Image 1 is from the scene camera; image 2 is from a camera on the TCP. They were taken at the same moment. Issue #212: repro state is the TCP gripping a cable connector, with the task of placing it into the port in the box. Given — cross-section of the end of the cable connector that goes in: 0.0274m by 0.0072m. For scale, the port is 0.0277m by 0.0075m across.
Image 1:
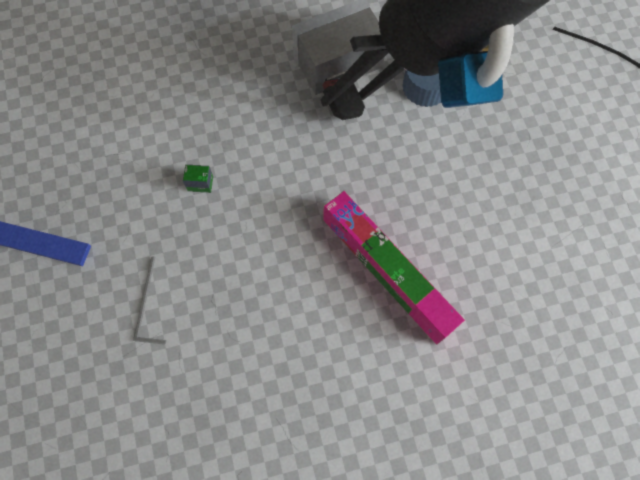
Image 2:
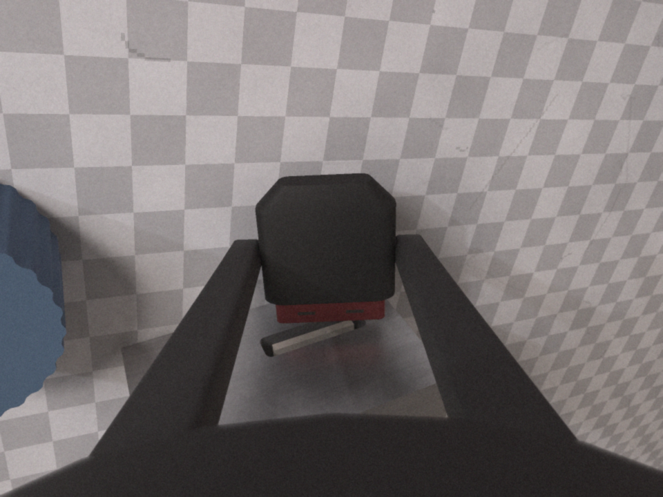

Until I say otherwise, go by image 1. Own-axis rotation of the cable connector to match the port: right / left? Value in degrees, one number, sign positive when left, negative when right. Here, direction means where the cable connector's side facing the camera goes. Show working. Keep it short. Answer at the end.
Across its leading end, its midline runs from [323, 83] to [348, 79]
Matched to the port, that would run from [321, 86] to [349, 76]
So it's rolled about 23° right
Answer: 23

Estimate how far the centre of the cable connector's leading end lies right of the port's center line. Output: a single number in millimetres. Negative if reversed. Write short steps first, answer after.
Leading end at [335, 81], port at [338, 75]
Gap along the axis ≈ 4.0 mm
Pushed straight in, it lands at [333, 77]
Its miss has a component of 5.5 px left
Scale that way ≈ 1.14 px/mm
Offset = 5.5 / 1.14 = 4.8 mm
Answer: -4.8

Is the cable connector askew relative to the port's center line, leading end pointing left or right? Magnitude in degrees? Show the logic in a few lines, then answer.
Leading end at [335, 81]
30 mm back along its center line: [349, 110]
If it were straight, that would be at [351, 107]
The difference has a component of 2.7 px left
At about 1.15 px/mm, that's 2.7 / 1.15 = 2.3 mm
Its rear end leans asin(2.3 / 30) = 4° that way, so its leading end points right
Answer: 4 degrees right

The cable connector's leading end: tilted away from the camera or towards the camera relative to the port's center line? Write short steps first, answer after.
Leading end at [335, 81]
30 mm back along its center line: [349, 110]
If it were straight, that would be at [351, 107]
The difference has a component of 1.6 px away from the camera
At about 0.52 px/mm, that's 1.6 / 0.52 = 3.1 mm
Its rear end leans asin(3.1 / 30) = 6° that way, so its leading end points towards the camera
Answer: towards
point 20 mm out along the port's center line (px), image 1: [348, 93]
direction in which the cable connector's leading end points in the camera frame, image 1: [-0.39, -0.90, 0.18]
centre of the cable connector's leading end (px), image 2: [330, 313]
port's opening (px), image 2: [313, 331]
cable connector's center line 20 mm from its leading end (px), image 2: [327, 244]
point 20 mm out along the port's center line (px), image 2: [309, 270]
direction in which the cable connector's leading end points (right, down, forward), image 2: [0.04, 0.89, 0.46]
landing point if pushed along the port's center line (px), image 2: [331, 325]

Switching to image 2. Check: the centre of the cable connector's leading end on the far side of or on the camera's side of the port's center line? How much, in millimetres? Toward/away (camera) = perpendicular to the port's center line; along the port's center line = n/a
2.1 mm to the far side
